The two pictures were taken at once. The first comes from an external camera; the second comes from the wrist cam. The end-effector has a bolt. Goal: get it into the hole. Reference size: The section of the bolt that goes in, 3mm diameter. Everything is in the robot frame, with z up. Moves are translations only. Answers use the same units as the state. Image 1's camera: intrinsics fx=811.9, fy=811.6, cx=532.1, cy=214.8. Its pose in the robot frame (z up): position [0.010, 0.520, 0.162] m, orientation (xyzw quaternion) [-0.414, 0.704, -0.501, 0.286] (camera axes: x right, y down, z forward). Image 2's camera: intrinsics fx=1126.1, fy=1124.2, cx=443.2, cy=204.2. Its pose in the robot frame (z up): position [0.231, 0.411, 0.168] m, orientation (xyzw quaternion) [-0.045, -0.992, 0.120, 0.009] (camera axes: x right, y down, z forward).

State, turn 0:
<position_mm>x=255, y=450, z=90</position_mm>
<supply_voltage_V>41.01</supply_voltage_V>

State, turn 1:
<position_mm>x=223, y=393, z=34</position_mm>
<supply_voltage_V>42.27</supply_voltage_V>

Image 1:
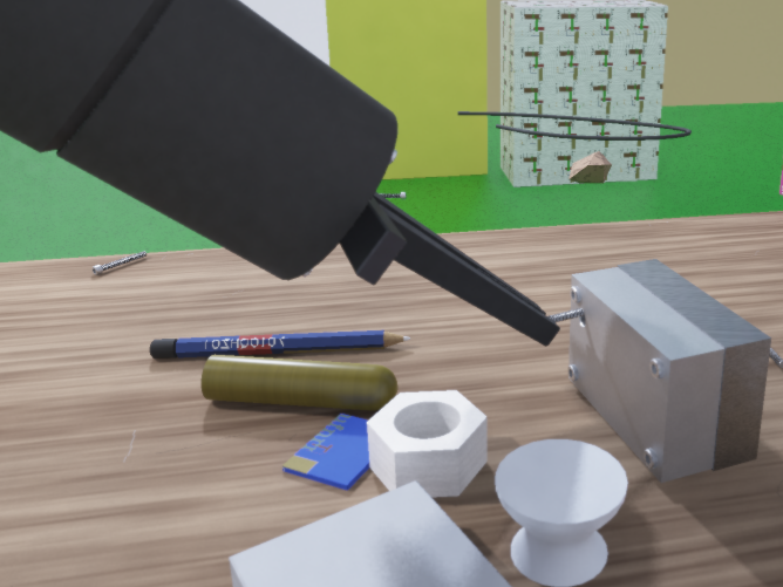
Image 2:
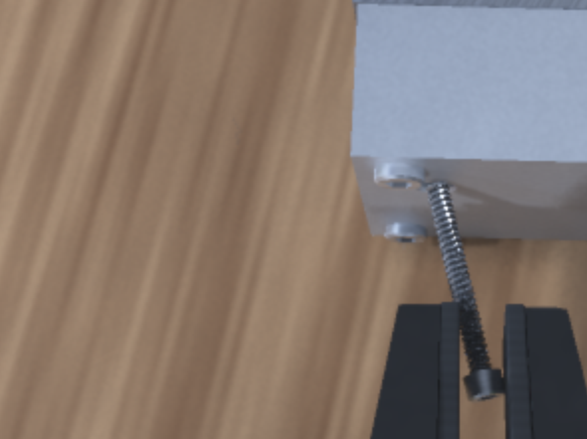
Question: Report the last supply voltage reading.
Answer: 42.27 V
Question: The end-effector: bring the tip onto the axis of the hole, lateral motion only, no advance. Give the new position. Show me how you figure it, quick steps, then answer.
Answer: Now at x=223, y=393, z=34
Move by x=0, y=0, z=-3
x: 223 + 0 = 223
y: 393 + 0 = 393
z: 34 - 3 = 31
So: x=223, y=393, z=31
